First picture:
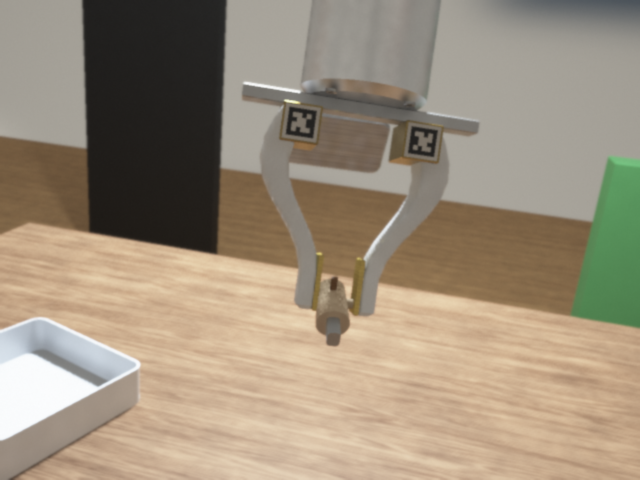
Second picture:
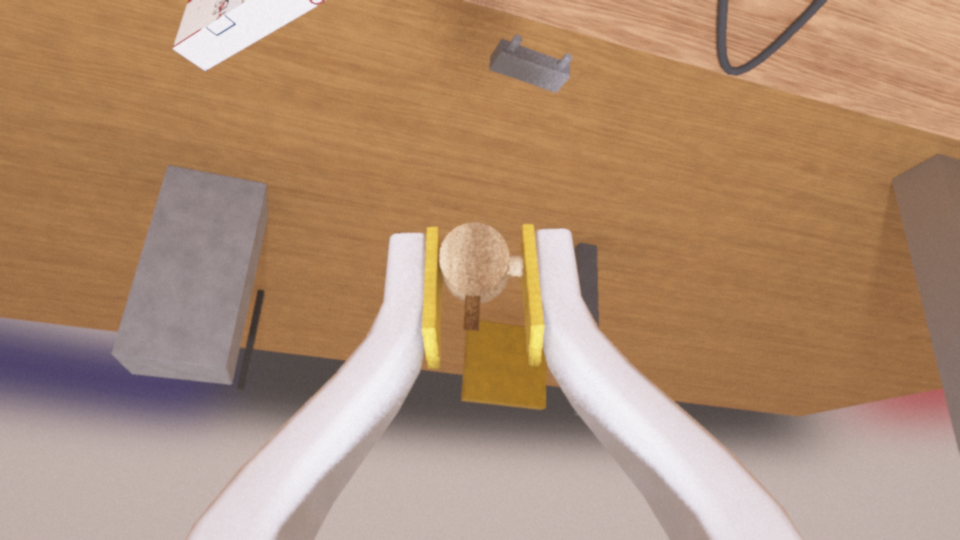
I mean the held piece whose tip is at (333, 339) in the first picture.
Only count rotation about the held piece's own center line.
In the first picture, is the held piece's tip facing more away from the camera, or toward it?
Toward
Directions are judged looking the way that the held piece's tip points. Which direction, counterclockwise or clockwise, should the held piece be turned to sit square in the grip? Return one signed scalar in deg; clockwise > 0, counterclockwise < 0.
-5
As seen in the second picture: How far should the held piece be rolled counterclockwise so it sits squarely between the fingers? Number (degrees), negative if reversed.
5
